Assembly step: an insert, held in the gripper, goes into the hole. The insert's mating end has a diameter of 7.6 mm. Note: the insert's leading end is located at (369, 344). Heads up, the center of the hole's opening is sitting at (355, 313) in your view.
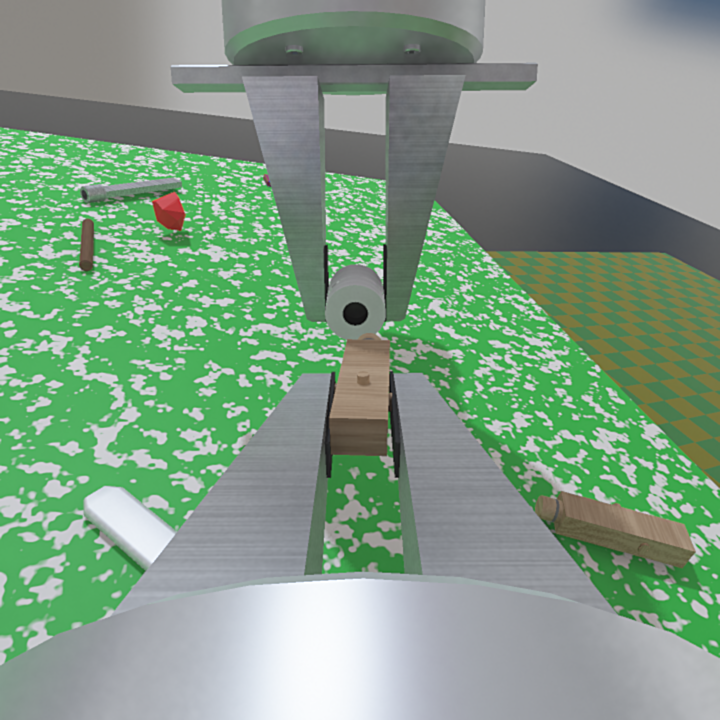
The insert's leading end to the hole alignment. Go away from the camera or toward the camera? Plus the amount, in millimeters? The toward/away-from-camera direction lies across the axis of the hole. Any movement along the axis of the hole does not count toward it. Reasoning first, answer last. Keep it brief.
Leading end at (369, 344), hole at (355, 313)
Gap along the axis ≈ 29.0 mm
Pushed straight in, it lands at (368, 306)
Its miss has a component of 7.6 px toward the camera
Scale that way ≈ 2.81 px/mm
Offset = 7.6 / 2.81 = 2.7 mm
=> Away, 2.7 mm
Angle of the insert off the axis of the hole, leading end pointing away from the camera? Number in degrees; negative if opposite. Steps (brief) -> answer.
If it were straight, the insert would be seen about 26° from end-on
It's seen about 22° from end-on
Its back end leans 26 - 22 = 4° toward the camera, so its leading end points away from the camera
=> 4
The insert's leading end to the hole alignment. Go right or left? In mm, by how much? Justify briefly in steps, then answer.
Leading end at (369, 344), hole at (355, 313)
Gap along the axis ≈ 29.0 mm
Pushed straight in, it lands at (368, 306)
Its miss has a component of 12.9 px right
Scale that way ≈ 3.02 px/mm
Offset = 12.9 / 3.02 = 4.3 mm
=> Left, 4.3 mm
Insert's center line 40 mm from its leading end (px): (361, 416)
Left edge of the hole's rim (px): (342, 313)
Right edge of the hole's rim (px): (368, 313)
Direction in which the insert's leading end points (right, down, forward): [0.06, -0.40, 0.91]
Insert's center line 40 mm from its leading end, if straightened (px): (372, 427)
